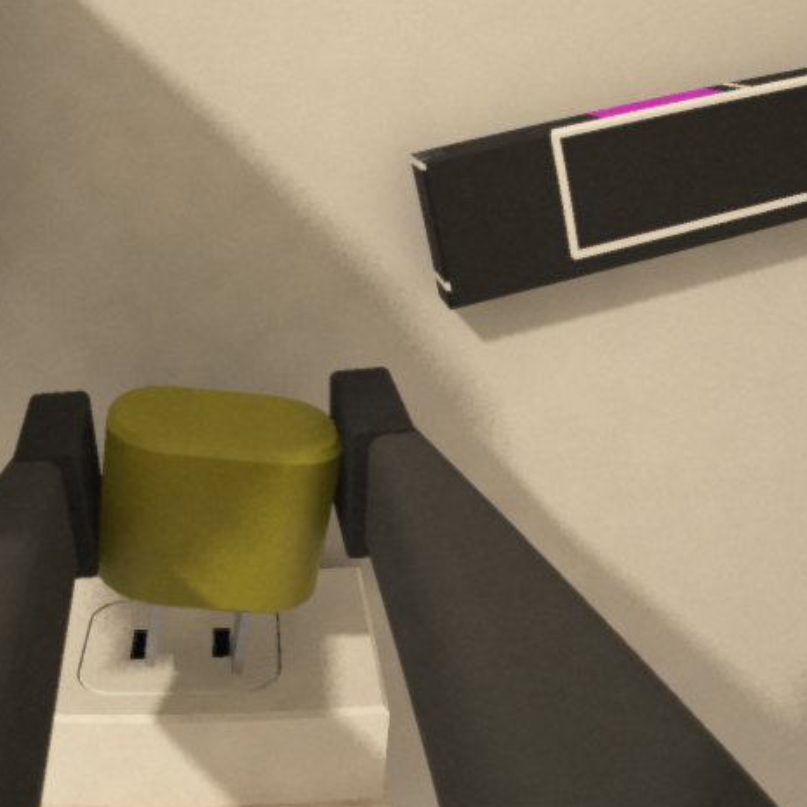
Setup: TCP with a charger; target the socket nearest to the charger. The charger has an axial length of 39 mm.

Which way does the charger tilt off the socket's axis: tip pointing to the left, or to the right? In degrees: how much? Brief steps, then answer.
Tip at (192, 658)
30 mm back along its center line: (217, 482)
If it were straight, that would be at (177, 481)
The difference has a component of 39.9 px to the right
At about 7.56 px/mm, that's 39.9 / 7.56 = 5.3 mm
Its rear end leans asin(5.3 / 30) = 10° that way, so its tip points to the left
So: 10° left
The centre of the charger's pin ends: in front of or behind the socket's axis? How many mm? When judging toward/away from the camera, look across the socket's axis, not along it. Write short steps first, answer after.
Tip at (192, 658), socket at (181, 643)
Gap along the axis ≈ 2.7 mm
Pushed straight in, it lands at (194, 672)
Its miss has a component of 30.1 px toward the viewer
Scale that way ≈ 4.0 px/mm
Offset = 30.1 / 4.0 = 7.5 mm
So: 7.5 mm in front
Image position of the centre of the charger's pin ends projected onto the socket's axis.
(179, 629)
